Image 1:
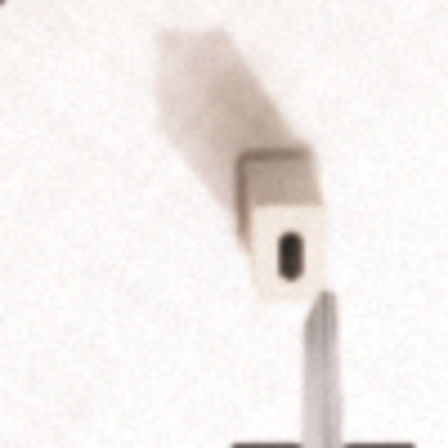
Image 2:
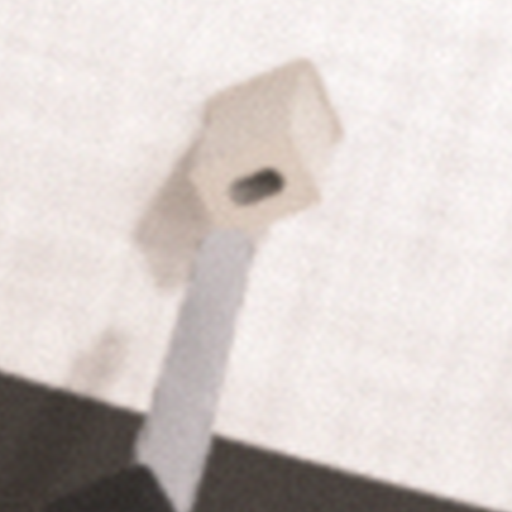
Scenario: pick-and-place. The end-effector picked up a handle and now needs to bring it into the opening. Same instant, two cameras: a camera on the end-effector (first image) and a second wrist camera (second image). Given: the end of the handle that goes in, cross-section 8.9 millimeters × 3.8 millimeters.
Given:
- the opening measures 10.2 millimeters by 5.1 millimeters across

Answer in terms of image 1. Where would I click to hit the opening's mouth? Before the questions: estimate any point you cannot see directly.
(290,256)
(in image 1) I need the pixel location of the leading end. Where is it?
(320,306)
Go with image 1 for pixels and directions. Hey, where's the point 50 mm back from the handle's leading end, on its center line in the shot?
(321,405)
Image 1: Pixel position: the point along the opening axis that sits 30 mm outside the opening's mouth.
(302,308)
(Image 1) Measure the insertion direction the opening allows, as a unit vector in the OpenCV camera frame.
[-0.08, -0.17, 0.98]
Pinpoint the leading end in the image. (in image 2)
(230,235)
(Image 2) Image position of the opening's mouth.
(256,187)
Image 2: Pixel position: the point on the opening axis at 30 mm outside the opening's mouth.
(237,255)
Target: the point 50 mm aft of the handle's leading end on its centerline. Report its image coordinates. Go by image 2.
(181,413)
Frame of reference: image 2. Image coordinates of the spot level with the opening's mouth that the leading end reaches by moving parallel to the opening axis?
(248,171)
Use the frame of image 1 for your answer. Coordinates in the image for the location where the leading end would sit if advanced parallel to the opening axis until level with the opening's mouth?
(307,255)
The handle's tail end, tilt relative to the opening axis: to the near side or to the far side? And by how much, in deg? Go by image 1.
Near side, 4°
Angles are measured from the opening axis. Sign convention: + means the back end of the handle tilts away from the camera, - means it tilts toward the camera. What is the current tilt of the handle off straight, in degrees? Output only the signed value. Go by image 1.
-4
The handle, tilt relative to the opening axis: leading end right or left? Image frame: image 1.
Right
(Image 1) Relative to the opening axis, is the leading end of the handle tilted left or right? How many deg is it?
Right, 4°
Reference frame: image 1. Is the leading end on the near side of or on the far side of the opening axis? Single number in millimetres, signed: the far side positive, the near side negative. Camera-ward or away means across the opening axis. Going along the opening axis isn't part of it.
1
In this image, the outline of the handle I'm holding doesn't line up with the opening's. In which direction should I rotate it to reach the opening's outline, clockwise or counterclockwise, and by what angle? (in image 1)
Counterclockwise, 27°.
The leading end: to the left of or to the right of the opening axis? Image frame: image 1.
Right
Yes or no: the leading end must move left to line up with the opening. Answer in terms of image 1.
Yes
